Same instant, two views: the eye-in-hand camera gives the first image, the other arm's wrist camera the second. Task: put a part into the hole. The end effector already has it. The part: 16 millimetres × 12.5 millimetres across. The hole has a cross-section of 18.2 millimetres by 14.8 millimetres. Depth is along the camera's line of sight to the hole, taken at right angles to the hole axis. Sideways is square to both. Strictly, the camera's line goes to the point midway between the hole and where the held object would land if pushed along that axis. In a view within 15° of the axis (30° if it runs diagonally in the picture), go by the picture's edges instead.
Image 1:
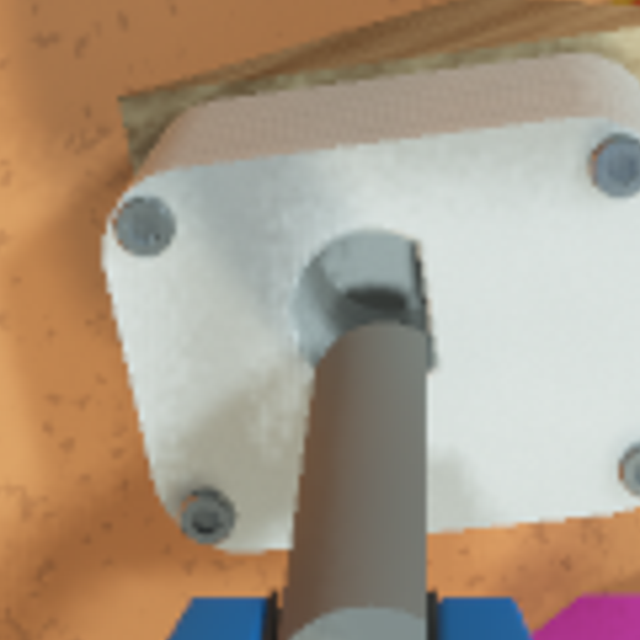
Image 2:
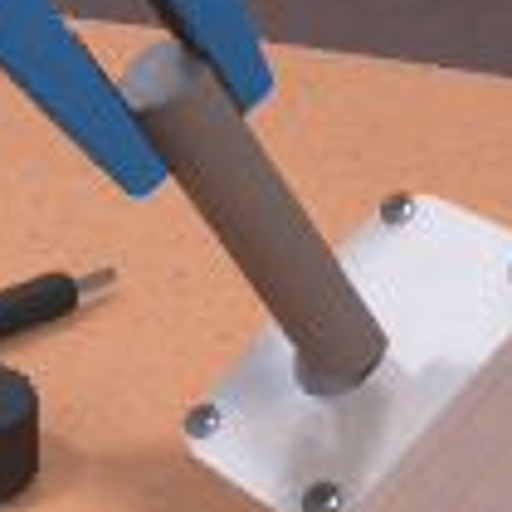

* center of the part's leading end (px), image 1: (385, 392)
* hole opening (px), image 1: (375, 313)
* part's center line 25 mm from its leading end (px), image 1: (380, 490)
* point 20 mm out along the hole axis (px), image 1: (362, 380)
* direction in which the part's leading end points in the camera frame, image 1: [0.00, -0.50, 0.87]
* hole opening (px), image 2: (339, 351)
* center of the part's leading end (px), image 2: (348, 340)
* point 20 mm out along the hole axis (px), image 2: (282, 277)
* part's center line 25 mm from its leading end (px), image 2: (280, 240)
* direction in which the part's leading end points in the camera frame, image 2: [0.51, 0.54, 0.68]
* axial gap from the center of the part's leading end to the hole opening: 6 mm
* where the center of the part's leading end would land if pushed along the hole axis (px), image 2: (365, 363)
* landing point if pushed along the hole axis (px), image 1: (388, 371)
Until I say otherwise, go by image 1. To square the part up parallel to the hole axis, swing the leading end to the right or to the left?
right
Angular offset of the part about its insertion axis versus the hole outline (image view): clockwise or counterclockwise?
clockwise
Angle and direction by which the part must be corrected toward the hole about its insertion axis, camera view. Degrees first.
8° counterclockwise
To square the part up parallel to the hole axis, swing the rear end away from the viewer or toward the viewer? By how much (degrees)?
0°
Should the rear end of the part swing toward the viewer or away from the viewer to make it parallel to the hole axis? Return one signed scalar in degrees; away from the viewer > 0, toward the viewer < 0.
0
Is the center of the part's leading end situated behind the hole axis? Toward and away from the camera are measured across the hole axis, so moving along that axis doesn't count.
yes
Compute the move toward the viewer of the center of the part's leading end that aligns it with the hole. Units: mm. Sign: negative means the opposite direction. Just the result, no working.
+6
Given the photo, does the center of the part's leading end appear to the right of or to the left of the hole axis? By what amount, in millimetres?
3 mm right
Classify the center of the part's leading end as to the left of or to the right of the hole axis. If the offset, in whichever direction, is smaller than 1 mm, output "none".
right
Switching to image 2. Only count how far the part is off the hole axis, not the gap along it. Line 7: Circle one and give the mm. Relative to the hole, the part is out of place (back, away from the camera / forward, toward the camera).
Forward, toward the camera, 6 mm
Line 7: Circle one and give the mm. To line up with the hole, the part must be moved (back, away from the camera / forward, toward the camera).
Back, away from the camera, 6 mm
